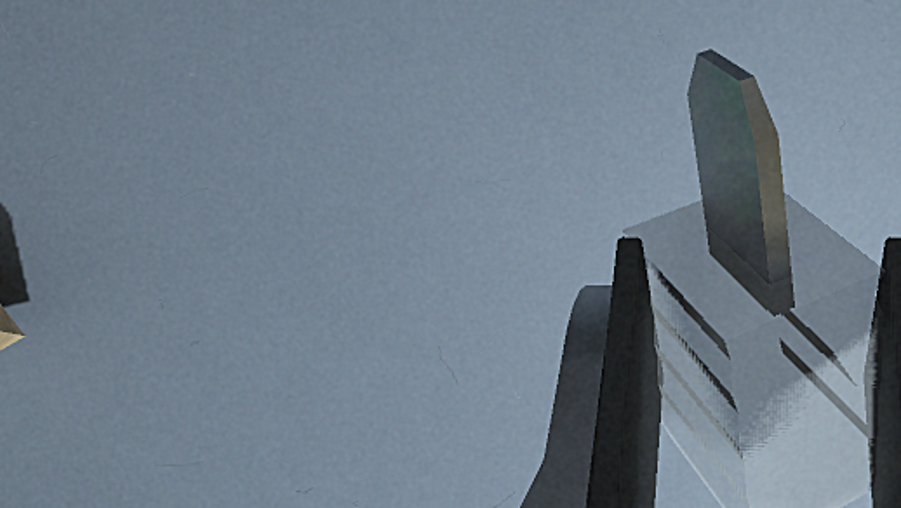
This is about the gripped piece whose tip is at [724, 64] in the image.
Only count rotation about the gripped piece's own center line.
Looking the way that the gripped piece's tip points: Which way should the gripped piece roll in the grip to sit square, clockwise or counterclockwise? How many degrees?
Counterclockwise, 31°
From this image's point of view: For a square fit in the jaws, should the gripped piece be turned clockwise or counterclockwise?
Clockwise
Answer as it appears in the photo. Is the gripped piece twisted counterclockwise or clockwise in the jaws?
Counterclockwise
